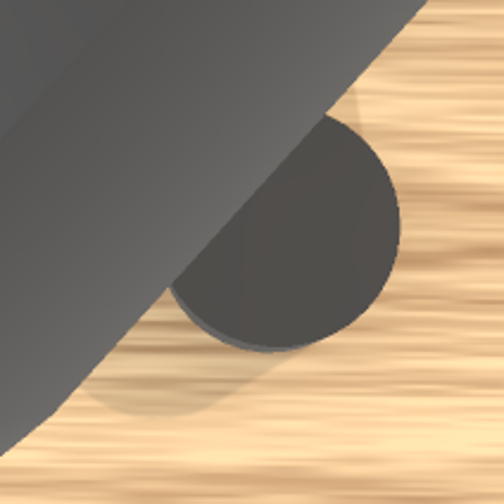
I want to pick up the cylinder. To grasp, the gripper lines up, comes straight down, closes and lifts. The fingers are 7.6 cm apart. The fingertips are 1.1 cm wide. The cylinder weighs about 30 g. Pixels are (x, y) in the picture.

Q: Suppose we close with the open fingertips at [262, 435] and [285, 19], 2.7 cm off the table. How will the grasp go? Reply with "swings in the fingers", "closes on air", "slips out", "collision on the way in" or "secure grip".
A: closes on air
